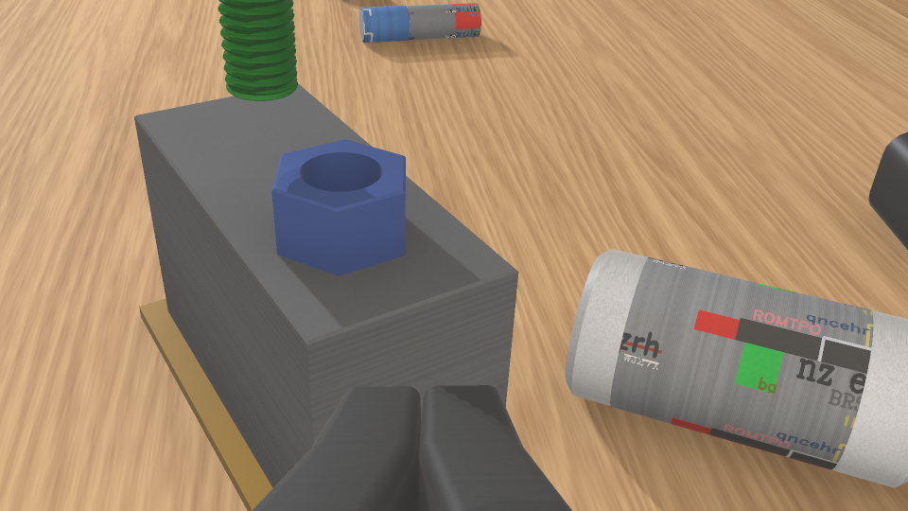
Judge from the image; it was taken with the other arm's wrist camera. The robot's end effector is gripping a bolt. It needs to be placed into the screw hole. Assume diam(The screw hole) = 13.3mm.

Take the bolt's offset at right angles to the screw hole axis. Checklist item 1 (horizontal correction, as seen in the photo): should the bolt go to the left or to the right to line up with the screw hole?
Right

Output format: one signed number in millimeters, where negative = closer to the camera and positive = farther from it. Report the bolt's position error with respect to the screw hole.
12.8

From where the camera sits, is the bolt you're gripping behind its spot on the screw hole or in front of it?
Behind
